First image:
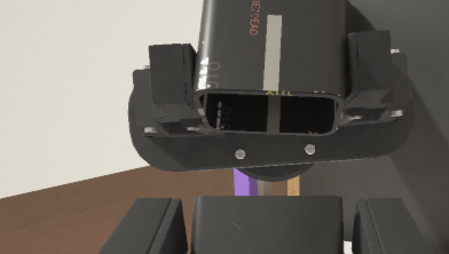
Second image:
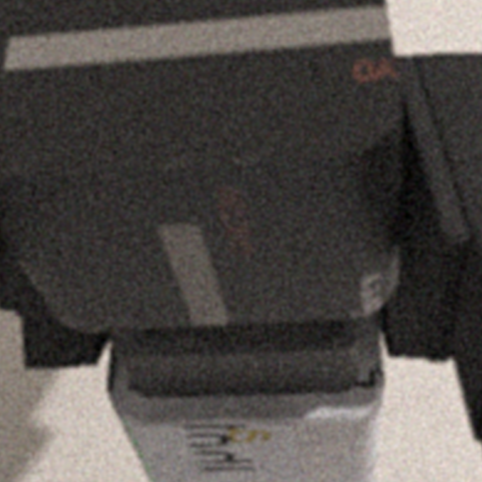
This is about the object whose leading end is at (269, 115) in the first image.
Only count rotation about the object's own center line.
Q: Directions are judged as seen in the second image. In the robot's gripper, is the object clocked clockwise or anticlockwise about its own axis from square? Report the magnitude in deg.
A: 0 degrees

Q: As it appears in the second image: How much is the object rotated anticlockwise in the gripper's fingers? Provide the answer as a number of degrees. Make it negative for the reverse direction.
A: 0

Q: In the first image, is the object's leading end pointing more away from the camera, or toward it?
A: Toward
